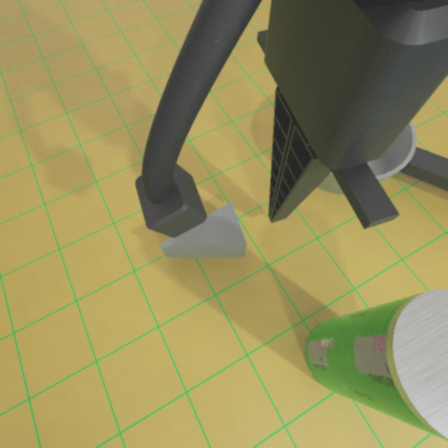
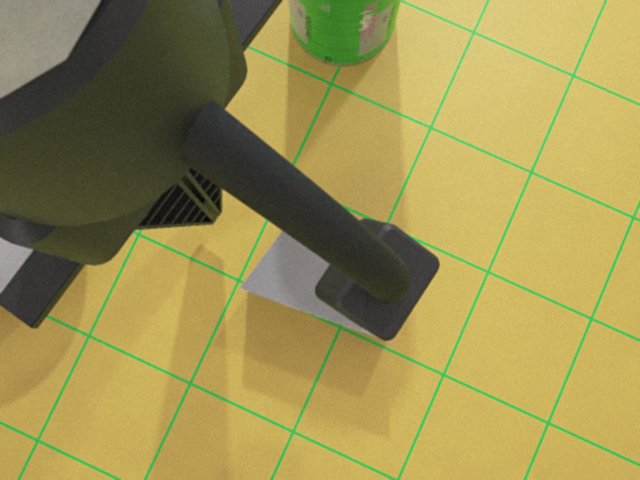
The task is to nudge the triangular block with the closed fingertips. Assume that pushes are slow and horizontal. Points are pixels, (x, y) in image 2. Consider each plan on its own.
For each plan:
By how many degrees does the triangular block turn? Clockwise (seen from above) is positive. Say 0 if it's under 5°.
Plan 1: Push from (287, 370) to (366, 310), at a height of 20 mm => -29
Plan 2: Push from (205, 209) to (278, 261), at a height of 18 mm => 0
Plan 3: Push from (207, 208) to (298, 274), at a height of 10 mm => 0
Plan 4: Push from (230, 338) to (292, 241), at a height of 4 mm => 63
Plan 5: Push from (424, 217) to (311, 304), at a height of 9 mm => 32
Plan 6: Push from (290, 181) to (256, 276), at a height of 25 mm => -8
